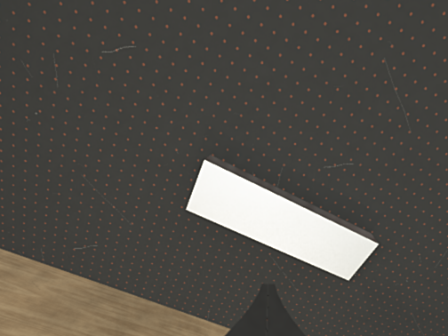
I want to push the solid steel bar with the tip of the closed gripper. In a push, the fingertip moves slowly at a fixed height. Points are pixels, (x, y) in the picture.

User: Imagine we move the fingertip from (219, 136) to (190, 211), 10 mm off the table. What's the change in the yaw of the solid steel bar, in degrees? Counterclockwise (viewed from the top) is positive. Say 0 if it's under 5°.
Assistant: 28
